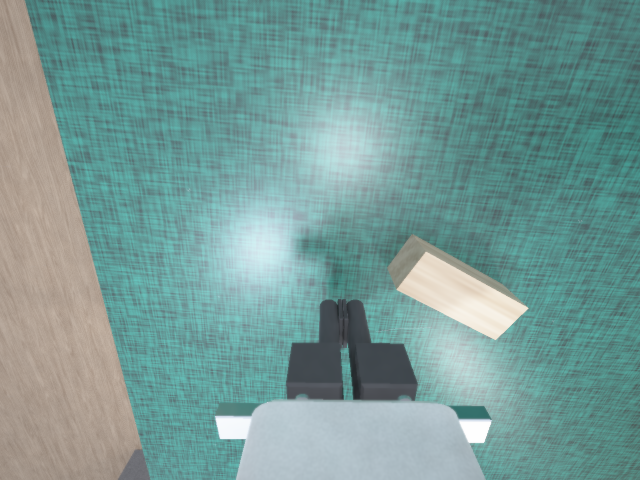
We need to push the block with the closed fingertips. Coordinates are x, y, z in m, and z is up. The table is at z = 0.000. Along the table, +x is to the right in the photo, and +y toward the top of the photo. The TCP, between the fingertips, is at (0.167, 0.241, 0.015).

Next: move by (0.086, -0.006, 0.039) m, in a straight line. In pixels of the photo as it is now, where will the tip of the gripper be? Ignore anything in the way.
(538, 379)

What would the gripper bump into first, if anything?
Nothing
